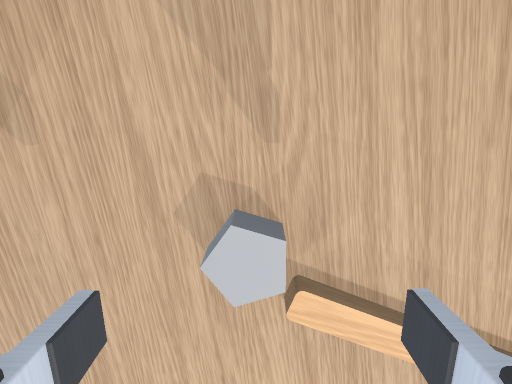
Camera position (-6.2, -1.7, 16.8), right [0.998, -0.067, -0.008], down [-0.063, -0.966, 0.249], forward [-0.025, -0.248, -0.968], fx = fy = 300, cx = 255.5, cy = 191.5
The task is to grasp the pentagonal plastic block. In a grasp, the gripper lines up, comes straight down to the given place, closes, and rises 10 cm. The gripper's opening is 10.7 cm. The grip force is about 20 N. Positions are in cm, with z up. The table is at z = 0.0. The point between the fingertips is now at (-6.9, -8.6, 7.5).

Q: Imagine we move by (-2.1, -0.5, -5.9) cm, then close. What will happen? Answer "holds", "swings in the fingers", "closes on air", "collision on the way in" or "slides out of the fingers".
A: holds
